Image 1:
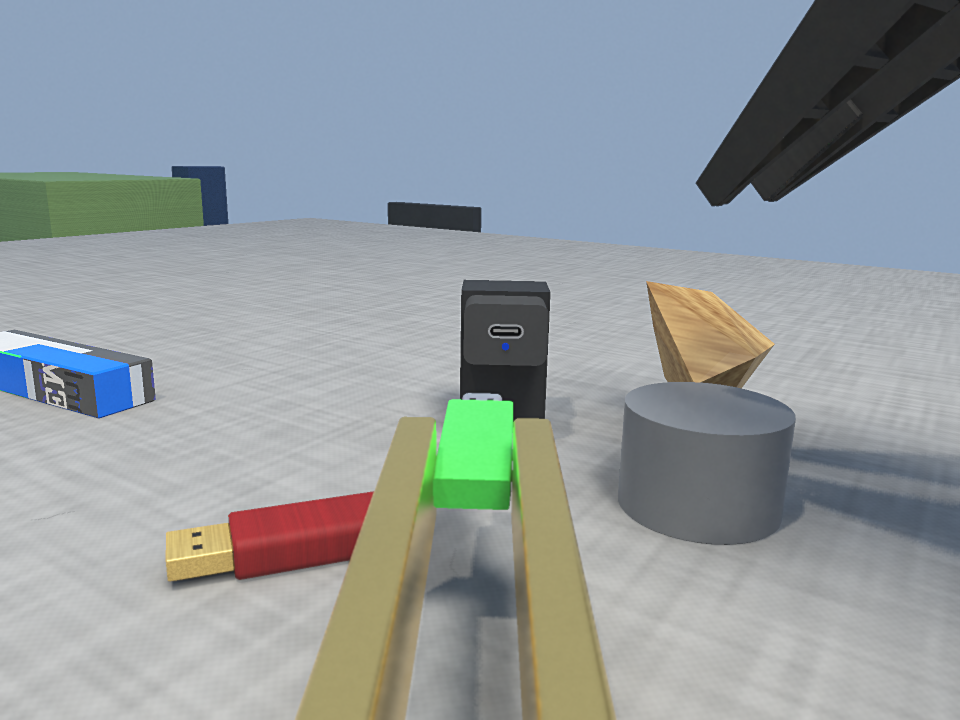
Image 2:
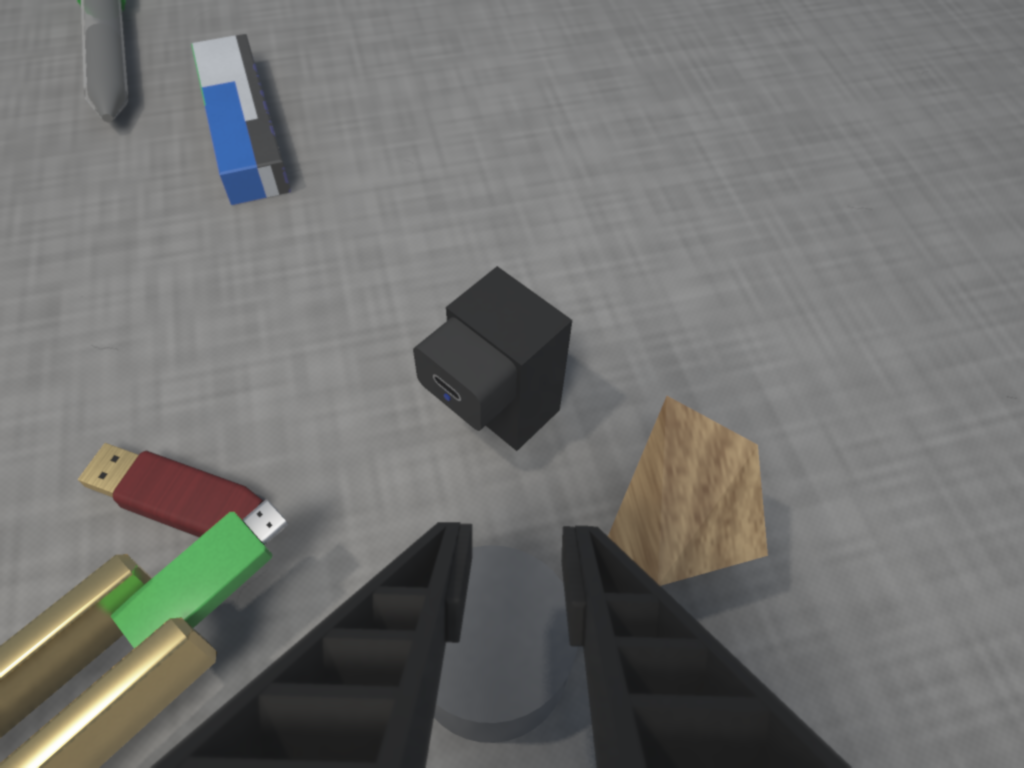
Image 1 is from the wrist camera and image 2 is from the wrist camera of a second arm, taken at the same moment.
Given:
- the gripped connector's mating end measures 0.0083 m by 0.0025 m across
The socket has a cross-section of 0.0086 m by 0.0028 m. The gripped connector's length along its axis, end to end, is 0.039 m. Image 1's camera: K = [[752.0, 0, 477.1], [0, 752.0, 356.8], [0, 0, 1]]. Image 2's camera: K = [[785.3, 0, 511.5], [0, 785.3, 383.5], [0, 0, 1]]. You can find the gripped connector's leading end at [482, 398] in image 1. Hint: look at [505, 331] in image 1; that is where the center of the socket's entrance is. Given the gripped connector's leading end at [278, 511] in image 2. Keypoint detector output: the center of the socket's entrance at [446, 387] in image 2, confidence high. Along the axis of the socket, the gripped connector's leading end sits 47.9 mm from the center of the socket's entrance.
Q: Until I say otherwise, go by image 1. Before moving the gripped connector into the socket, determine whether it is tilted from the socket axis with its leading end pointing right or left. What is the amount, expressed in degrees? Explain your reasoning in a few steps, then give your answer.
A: Leading end at [482, 398]
30 mm back along its center line: [474, 468]
If it were straight, that would be at [480, 452]
The difference has a component of 5.9 px left
At about 5.77 px/mm, that's 5.9 / 5.77 = 1.0 mm
Its back end leans asin(1.0 / 30) = 2° that way, so its leading end points right
Answer: right, 2°
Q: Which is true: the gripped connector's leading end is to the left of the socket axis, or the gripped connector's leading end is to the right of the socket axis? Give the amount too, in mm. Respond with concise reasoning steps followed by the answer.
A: Leading end at [482, 398], socket at [505, 331]
Gap along the axis ≈ 47.9 mm
Pushed straight in, it lands at [484, 343]
Its miss has a component of 21.5 px left
Scale that way ≈ 3.68 px/mm
Offset = 21.5 / 3.68 = 5.8 mm
Answer: left, 5.8 mm
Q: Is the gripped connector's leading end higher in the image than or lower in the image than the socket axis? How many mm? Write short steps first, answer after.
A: Leading end at [482, 398], socket at [505, 331]
Gap along the axis ≈ 47.9 mm
Pushed straight in, it lands at [484, 343]
Its miss has a component of 12.1 px toward the bottom of the picture
Scale that way ≈ 3.58 px/mm
Offset = 12.1 / 3.58 = 3.4 mm
Answer: lower, 3.4 mm
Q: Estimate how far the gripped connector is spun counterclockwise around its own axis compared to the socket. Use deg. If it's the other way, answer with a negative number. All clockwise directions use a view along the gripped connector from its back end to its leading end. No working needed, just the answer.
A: 1
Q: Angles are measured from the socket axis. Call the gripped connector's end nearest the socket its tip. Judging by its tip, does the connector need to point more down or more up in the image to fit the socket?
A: down
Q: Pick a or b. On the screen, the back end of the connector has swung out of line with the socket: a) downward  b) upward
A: a
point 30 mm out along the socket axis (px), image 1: [508, 360]
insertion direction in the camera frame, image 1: [0.02, -0.26, 0.97]
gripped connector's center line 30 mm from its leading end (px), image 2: [166, 608]
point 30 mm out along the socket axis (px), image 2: [353, 467]
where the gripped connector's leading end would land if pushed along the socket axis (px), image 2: [431, 381]
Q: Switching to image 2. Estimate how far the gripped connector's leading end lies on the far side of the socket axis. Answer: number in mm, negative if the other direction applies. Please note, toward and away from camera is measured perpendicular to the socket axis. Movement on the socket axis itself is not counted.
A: 5.7
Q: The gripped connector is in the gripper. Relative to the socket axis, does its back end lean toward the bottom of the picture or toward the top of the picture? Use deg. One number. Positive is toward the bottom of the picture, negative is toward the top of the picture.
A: 1
